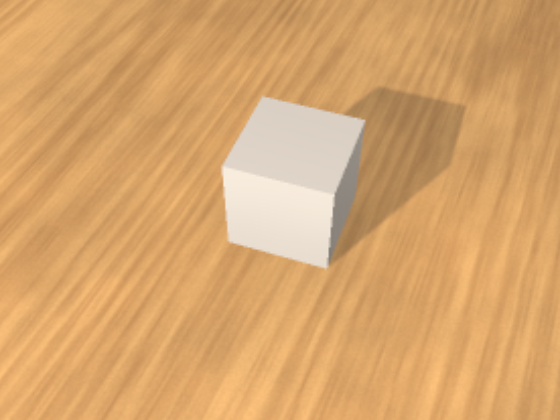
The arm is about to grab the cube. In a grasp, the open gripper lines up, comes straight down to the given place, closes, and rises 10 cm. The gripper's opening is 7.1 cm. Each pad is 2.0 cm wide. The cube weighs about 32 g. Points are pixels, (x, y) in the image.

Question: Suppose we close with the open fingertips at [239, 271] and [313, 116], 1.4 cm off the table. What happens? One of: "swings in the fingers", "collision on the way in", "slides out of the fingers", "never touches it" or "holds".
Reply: holds
